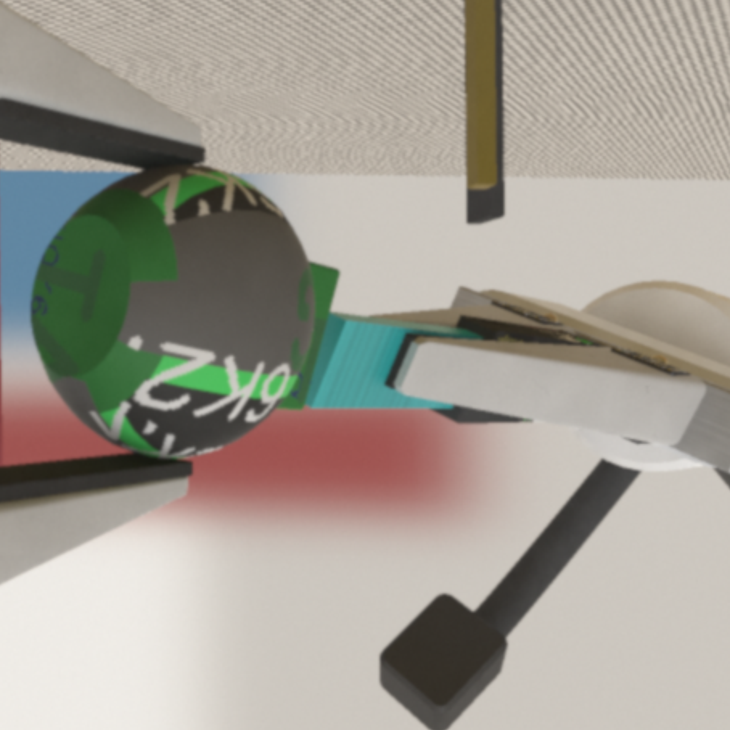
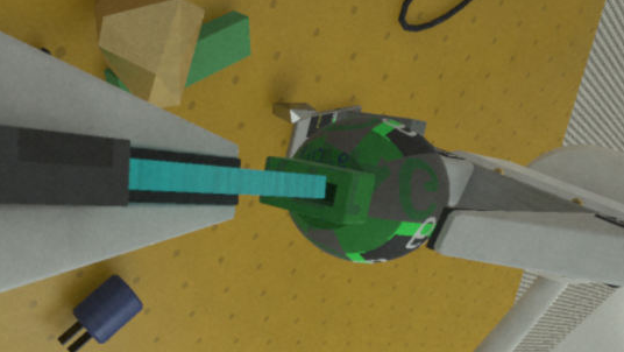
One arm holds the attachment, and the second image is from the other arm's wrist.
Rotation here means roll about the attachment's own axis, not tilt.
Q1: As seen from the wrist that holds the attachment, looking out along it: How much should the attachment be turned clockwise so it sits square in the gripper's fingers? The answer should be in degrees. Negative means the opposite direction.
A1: -11
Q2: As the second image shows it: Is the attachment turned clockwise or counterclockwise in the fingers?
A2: Counterclockwise
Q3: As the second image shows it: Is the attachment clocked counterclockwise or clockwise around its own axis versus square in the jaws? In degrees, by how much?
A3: 11 degrees counterclockwise
